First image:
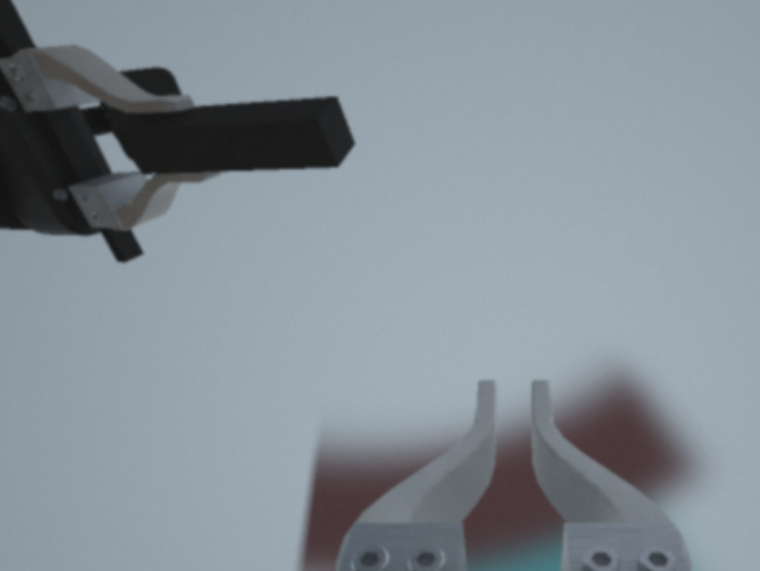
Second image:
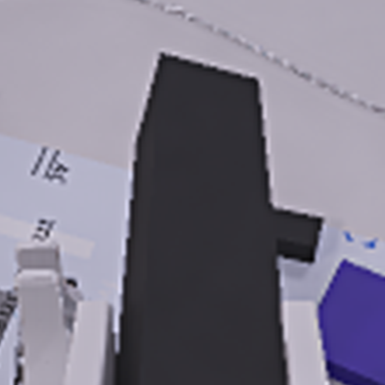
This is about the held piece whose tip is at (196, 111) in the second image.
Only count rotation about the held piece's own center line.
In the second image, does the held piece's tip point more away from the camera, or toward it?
away

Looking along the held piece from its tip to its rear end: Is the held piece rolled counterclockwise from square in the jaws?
yes
